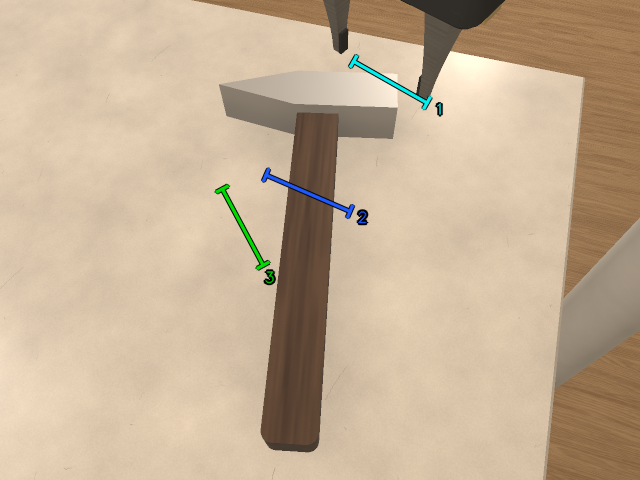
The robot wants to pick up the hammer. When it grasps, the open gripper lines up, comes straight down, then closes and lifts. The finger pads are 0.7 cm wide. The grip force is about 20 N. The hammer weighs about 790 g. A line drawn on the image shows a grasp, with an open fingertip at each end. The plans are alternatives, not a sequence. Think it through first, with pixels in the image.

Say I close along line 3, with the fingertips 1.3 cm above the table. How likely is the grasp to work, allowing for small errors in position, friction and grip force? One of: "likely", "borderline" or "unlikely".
Open fingertips: (222, 189) and (263, 265)
Way in: clear.
Between the pads: nothing. They close 0.9 cm to the side of it.
Answer: unlikely

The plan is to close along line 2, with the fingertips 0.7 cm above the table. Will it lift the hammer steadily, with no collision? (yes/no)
Open fingertips: (266, 175) and (350, 211)
Way in: clear.
The fingers overlap it by 1.6 cm from their tips.
Width at the pads: 3.2 cm
Once gripped, the pads press on it about 20° from head-on.
Weight: about 790 g
Center of mass: (323, 118), 5.9 cm horizontally from the middle of where it's gripped
That's more twist than the pads can resist.
Answer: no
